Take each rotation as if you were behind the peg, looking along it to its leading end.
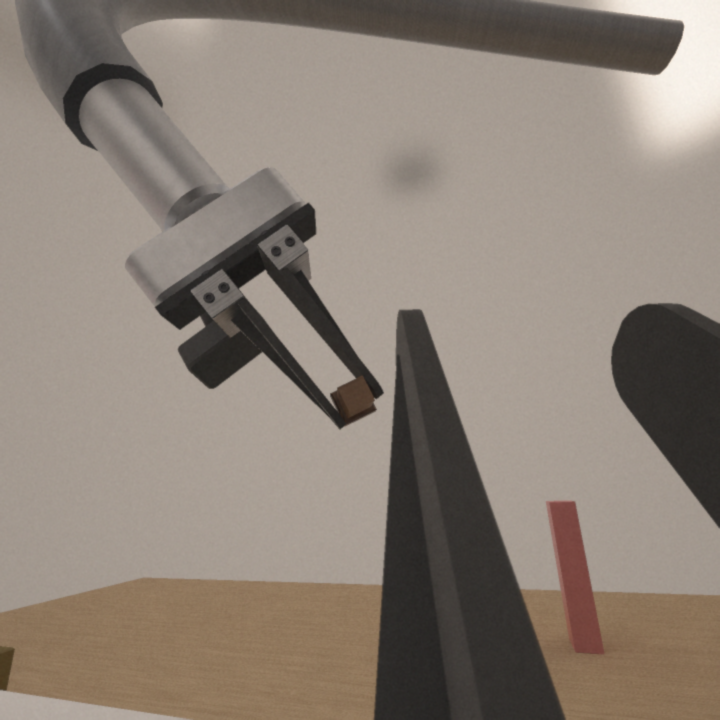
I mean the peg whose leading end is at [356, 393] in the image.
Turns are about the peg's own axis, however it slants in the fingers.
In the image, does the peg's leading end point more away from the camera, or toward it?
toward
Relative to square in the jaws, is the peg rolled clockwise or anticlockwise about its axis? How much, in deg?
13° anticlockwise
